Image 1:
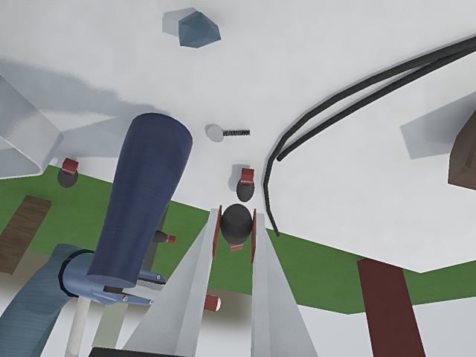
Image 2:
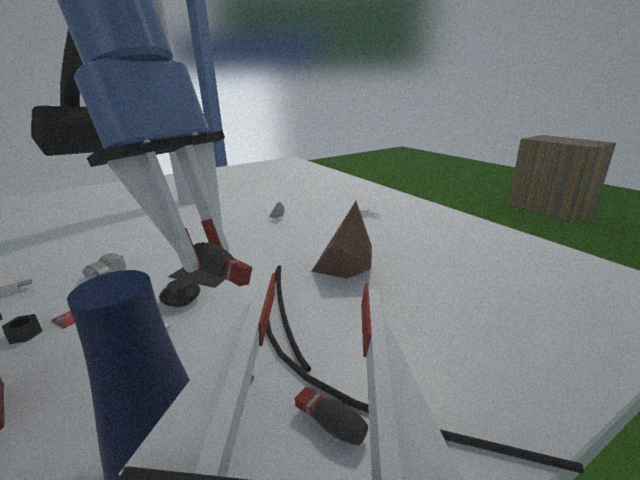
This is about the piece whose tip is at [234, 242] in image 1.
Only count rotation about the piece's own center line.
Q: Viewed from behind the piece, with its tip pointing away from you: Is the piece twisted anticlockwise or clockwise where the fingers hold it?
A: anticlockwise
